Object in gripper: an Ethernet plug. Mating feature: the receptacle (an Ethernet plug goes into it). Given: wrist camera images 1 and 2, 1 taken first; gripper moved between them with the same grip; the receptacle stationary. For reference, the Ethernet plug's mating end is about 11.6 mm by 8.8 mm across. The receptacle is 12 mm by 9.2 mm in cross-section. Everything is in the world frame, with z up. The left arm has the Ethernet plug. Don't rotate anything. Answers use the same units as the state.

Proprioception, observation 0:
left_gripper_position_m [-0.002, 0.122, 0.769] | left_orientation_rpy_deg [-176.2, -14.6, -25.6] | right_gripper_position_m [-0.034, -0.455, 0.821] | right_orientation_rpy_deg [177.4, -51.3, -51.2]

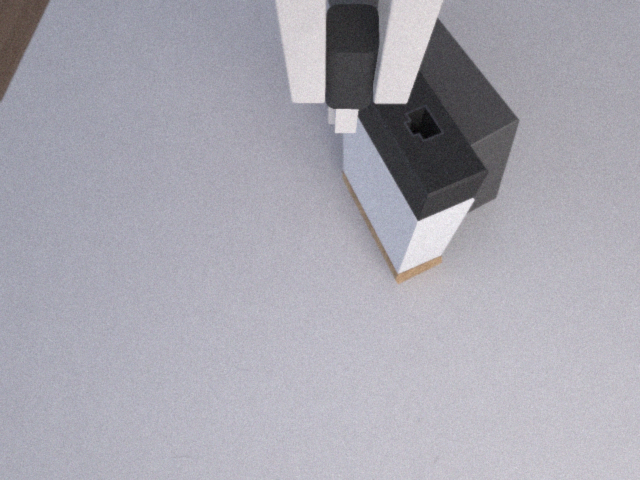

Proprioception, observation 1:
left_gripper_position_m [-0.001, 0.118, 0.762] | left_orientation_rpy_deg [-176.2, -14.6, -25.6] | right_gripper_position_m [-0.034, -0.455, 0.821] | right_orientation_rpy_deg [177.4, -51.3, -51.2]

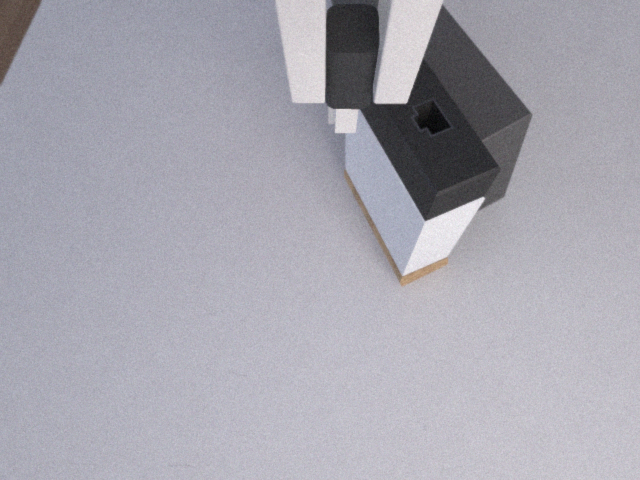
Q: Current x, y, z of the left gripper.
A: [-0.001, 0.118, 0.762]
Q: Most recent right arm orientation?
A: [177.4, -51.3, -51.2]
